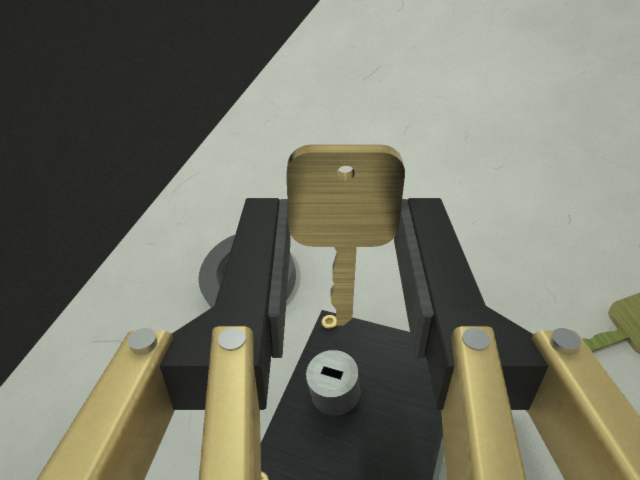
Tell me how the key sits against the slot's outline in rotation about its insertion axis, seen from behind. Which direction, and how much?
Counterclockwise, 21.7 degrees

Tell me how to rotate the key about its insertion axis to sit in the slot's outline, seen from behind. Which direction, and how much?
Clockwise, 21.7 degrees

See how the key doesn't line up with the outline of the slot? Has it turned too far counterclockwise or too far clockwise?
counterclockwise

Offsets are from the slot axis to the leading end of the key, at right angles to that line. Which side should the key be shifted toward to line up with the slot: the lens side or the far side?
the far side

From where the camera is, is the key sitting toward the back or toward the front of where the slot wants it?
front

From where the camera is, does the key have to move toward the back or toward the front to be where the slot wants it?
back

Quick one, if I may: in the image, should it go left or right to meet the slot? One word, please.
left

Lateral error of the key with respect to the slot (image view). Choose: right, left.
Right

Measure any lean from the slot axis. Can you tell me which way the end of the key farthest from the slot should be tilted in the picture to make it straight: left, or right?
Left

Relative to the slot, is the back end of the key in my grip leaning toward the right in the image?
Yes

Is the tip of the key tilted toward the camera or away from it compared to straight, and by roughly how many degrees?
Toward the camera, 6.1°

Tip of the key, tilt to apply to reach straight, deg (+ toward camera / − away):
-6.1°

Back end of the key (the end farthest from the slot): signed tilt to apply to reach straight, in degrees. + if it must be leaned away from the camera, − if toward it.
-6.1°
